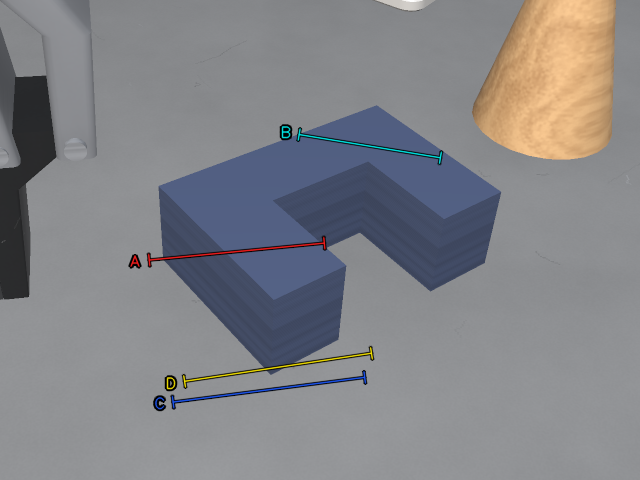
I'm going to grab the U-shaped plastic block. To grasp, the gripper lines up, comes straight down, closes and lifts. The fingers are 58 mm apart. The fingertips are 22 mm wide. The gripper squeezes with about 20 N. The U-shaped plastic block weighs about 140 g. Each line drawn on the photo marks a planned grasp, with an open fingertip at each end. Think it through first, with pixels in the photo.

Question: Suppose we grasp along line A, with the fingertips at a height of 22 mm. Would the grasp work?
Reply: Open fingertips: (149, 260) and (324, 243)
Way in: clear.
The fingers overlap it by 11 mm from their tips.
Width at the pads: 38 mm
Once gripped, the pads press on it head-on.
Weight: about 140 g
Center of mass: (321, 219), 35 mm horizontally from the middle of where it's gripped
The pads can hold that.
Answer: Yes.
